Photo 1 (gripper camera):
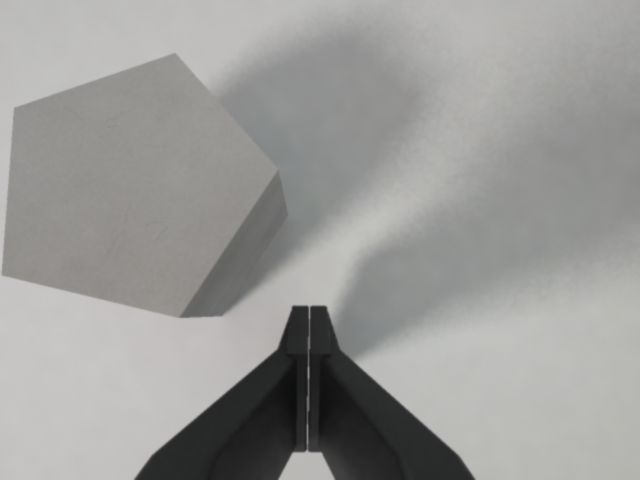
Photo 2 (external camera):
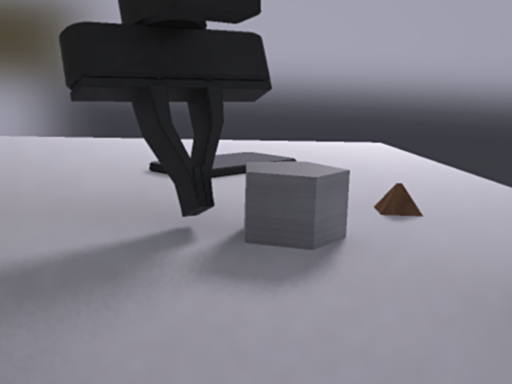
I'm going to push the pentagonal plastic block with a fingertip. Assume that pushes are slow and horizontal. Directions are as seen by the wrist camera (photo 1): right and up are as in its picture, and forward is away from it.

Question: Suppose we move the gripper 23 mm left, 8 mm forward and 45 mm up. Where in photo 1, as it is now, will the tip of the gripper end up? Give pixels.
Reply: (233, 194)

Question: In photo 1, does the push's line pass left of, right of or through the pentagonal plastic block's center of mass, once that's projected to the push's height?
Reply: Right of it

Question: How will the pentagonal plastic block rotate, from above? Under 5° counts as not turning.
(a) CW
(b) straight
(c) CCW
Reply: c

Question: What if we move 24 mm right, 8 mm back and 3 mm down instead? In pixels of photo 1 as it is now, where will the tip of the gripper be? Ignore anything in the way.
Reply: (398, 367)
